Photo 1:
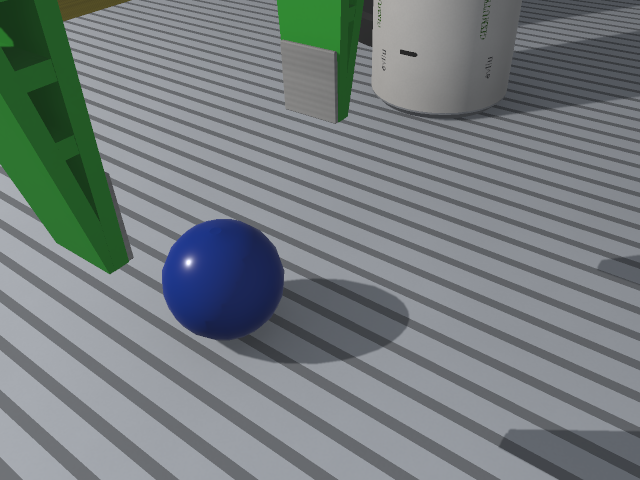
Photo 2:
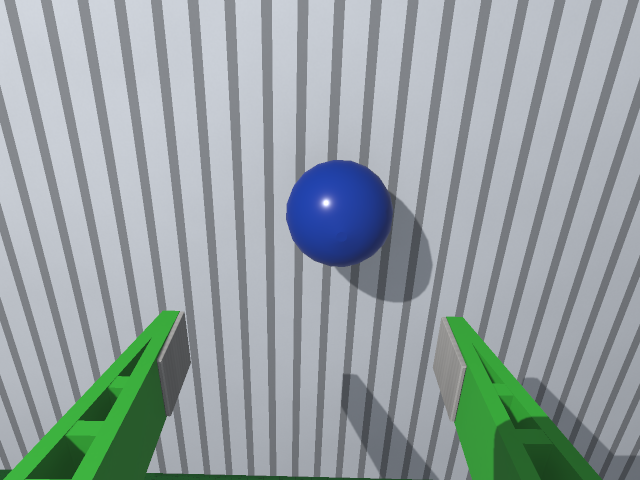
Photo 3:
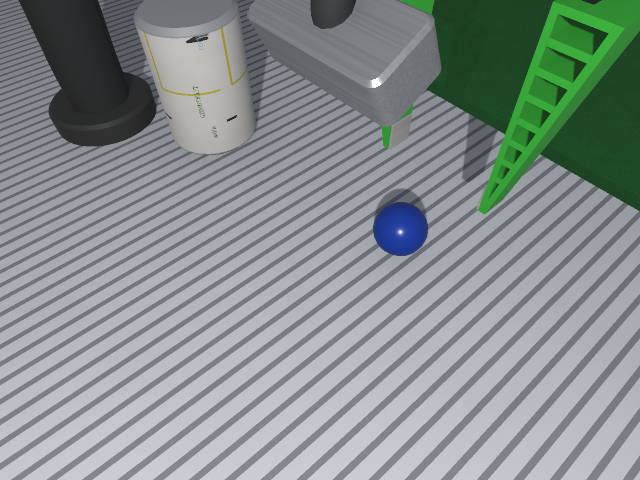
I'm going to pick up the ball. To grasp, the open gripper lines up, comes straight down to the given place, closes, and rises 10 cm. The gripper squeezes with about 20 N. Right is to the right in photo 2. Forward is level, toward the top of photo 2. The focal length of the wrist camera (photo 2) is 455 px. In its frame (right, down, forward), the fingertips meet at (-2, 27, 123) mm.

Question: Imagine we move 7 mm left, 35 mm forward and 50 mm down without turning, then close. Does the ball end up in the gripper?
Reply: No.

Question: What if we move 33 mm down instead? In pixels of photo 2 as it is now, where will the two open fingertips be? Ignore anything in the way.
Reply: (213, 275) and (414, 280)

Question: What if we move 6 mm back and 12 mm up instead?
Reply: (178, 385) and (444, 391)

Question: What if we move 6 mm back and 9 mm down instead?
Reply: (198, 333) and (427, 338)

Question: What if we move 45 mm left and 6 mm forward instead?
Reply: (15, 319) and (270, 325)

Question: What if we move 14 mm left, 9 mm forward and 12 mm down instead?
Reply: (145, 284) and (380, 289)
